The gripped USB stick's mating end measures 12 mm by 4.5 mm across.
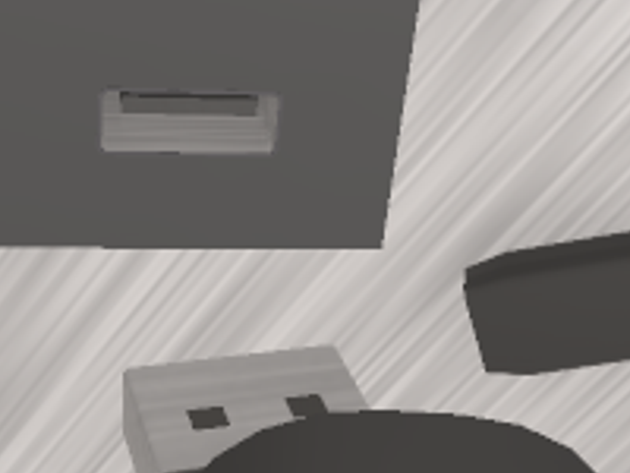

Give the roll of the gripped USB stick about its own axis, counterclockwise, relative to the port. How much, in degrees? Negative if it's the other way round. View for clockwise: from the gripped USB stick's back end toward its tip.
1
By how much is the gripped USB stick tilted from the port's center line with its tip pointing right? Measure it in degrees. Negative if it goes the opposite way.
-9
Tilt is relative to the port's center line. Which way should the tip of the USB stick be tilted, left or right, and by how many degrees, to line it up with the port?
Right, 9 degrees
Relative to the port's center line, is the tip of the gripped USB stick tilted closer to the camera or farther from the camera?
Farther
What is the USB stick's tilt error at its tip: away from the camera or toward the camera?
The tip is off by 4° away from the camera.
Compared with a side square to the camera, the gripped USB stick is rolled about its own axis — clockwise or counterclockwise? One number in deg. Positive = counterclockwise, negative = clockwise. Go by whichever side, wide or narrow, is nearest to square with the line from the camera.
-22
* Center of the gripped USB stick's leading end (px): (229, 387)
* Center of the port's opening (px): (190, 123)
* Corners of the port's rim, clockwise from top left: (103, 91), (279, 95), (273, 153), (100, 150)
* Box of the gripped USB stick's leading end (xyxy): [121, 341, 334, 434]
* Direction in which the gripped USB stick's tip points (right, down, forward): [-0.33, -0.46, 0.83]
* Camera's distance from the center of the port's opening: 11.3 cm
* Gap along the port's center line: 29 mm
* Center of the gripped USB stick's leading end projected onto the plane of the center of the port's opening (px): (190, 123)
